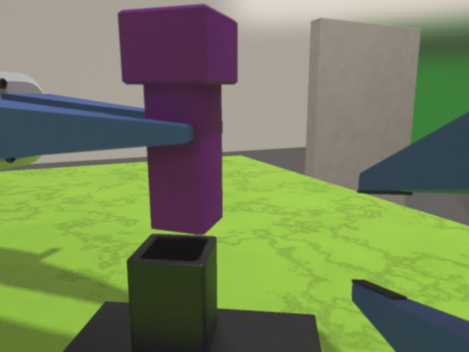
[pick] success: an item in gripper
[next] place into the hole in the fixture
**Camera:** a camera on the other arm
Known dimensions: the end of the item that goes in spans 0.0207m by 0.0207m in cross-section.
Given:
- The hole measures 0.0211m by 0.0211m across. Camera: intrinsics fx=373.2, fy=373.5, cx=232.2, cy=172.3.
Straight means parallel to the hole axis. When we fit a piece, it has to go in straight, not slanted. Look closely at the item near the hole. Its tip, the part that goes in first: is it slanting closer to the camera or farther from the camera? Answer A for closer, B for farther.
B

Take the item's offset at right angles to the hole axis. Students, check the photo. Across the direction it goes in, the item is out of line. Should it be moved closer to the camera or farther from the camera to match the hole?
Farther

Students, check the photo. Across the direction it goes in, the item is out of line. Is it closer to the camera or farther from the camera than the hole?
Closer

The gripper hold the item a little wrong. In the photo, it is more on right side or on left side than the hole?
Right side

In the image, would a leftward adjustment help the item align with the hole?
Yes

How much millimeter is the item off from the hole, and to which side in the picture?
5 mm to the right

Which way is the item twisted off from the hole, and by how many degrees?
Clockwise, 12°

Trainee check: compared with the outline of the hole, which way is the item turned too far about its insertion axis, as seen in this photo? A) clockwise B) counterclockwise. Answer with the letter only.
A

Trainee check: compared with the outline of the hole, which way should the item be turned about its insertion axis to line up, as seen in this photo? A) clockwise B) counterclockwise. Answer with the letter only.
B
